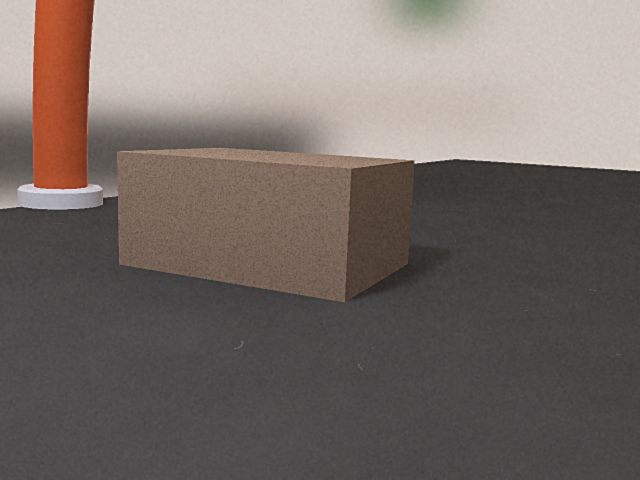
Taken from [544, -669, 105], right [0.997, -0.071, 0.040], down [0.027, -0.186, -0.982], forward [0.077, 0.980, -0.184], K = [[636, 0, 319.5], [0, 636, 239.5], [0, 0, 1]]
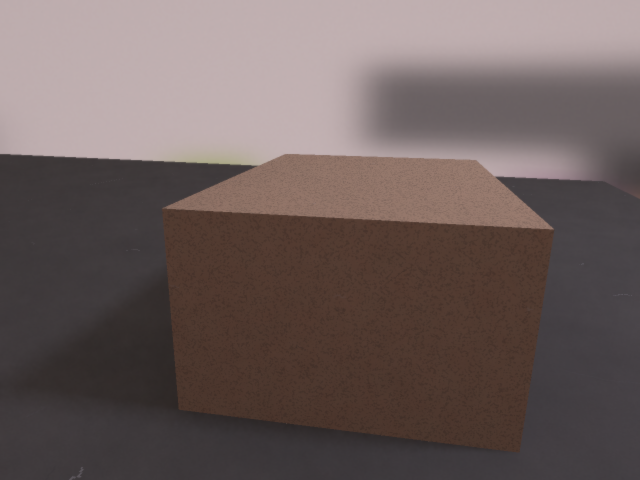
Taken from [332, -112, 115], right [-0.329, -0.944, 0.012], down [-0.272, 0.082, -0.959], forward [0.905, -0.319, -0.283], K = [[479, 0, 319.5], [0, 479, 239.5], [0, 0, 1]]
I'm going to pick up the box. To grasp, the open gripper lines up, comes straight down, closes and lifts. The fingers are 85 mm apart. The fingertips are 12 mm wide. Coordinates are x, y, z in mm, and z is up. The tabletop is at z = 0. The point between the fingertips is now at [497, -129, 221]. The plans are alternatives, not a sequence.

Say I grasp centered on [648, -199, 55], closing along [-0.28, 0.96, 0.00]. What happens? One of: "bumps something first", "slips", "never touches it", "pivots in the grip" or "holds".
slips

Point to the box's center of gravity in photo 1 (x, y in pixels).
[271, 210]

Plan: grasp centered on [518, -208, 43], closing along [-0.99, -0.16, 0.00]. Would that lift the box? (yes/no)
no
